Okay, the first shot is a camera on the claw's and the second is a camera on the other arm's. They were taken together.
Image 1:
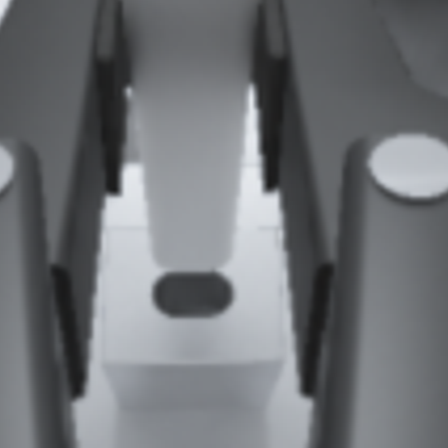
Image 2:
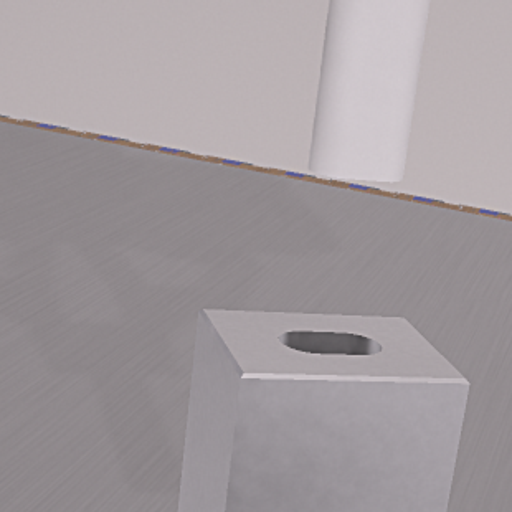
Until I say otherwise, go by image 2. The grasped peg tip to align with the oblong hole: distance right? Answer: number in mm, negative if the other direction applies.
-0.1

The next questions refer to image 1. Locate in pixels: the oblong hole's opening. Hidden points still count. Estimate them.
(192, 294)

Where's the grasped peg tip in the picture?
(192, 249)

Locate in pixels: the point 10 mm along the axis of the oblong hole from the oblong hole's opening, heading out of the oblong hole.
(192, 272)

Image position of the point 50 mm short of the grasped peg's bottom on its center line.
(190, 29)

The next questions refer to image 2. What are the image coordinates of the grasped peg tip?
(355, 173)

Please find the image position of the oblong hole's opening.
(330, 342)

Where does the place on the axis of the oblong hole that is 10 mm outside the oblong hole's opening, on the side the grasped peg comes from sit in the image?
(343, 251)

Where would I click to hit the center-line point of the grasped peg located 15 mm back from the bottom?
(376, 21)

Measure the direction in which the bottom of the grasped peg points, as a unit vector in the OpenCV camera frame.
[-0.15, 0.92, 0.37]

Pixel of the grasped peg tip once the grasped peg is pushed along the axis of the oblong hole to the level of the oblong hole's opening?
(331, 343)

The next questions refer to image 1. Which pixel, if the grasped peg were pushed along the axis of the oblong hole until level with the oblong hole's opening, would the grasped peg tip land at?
(192, 292)
